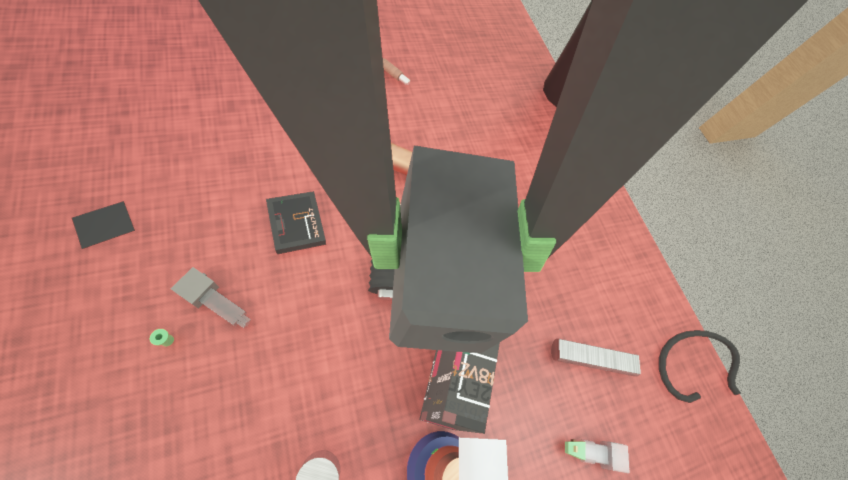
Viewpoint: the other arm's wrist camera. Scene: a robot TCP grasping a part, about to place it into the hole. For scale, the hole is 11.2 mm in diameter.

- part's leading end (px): (482, 438)
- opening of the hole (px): (467, 337)
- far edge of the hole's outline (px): (467, 342)
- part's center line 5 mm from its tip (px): (482, 467)
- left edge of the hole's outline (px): (443, 337)
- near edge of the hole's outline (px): (466, 331)
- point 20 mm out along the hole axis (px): (468, 434)
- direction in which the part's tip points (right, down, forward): [0.05, -0.89, 0.46]
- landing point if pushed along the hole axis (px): (479, 337)
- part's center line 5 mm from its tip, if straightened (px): (482, 467)
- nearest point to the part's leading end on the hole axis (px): (468, 438)
